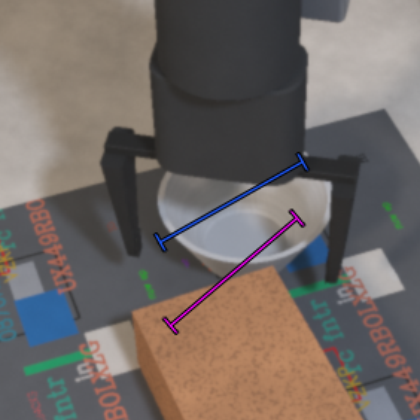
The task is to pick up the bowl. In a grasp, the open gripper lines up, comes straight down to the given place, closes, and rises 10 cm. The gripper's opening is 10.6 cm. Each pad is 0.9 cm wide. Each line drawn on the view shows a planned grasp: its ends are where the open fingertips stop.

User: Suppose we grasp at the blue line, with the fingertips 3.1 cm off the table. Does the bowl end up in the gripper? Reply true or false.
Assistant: true
